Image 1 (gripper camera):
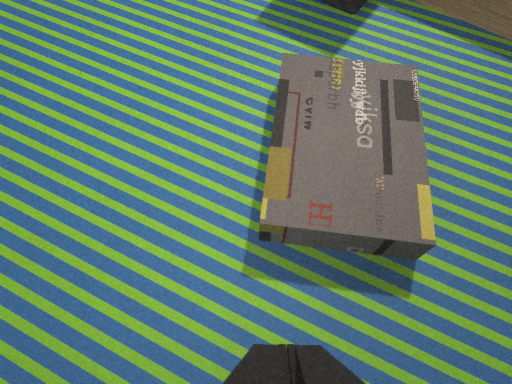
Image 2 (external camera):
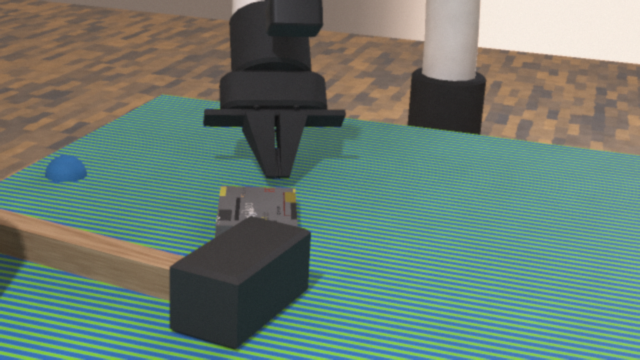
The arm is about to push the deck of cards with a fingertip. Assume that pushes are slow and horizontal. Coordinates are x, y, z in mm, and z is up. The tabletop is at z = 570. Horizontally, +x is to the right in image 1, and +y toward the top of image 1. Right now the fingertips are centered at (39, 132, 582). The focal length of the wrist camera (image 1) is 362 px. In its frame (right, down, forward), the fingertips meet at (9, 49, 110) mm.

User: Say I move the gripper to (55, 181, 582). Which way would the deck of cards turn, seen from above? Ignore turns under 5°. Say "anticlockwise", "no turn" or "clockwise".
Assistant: no turn
